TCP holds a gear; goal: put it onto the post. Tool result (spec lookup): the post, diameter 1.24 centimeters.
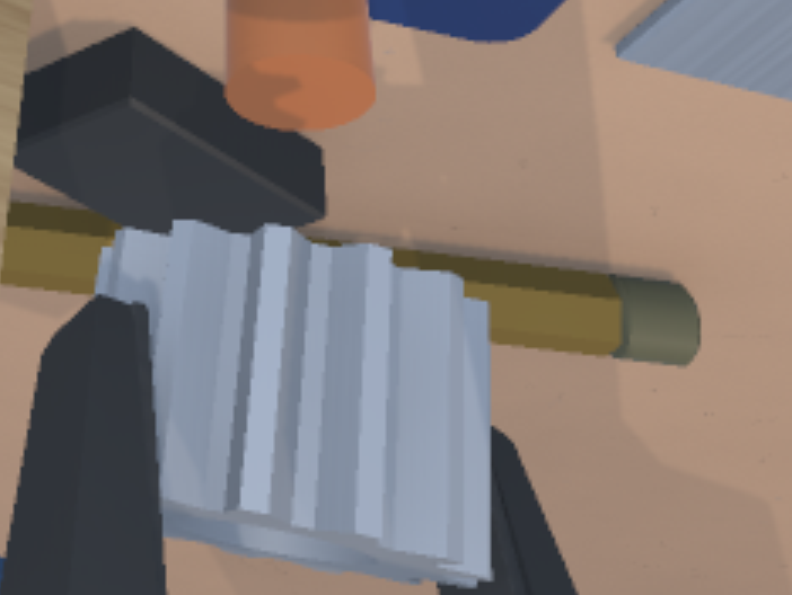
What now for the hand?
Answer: Swing the gear's rear end 7.3 degrees right and 8.2 degrees closer to the camera, pivoting on its leading end. Shift the gear 1.4 mm right and 1.8 mm closer to the camera. Then guide it straight on.
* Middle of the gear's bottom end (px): (290, 283)
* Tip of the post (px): (300, 94)
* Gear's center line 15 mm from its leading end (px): (271, 519)
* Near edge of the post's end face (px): (298, 54)
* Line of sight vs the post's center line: 61.3 degrees
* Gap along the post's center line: 14.3 mm
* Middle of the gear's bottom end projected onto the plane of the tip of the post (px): (283, 105)
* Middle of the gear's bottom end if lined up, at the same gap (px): (308, 273)
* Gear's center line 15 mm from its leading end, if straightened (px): (299, 515)
